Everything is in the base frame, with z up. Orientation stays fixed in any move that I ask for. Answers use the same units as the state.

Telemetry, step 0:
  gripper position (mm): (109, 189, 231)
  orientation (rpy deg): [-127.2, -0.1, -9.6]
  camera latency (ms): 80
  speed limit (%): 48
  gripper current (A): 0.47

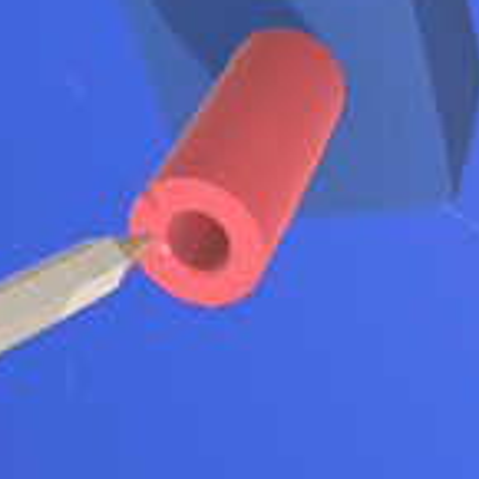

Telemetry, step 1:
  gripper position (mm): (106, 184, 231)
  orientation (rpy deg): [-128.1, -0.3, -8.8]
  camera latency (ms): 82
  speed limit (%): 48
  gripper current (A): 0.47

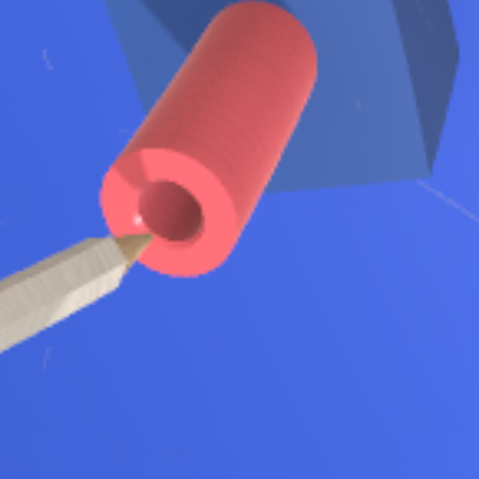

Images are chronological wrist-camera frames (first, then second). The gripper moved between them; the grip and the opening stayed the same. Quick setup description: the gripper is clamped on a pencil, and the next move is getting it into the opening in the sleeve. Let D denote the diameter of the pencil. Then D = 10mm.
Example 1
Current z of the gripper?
231 mm
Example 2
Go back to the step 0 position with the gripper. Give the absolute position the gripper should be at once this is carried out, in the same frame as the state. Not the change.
(109, 189, 231)
